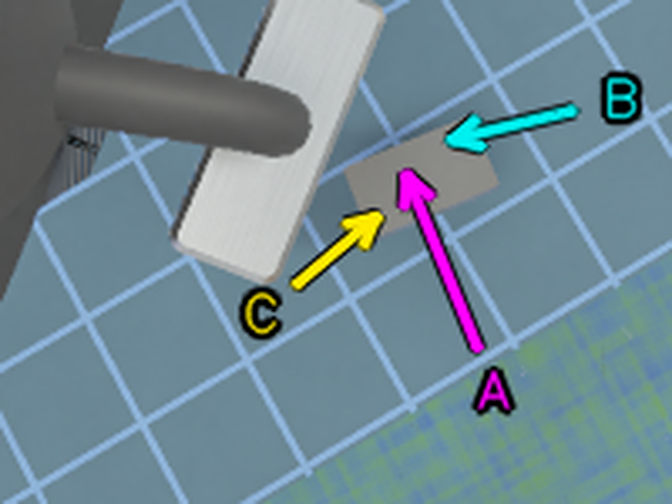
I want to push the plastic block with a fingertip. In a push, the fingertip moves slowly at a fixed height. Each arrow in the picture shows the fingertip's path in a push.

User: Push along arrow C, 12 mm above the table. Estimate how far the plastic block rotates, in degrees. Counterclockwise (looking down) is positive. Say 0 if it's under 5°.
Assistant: 0
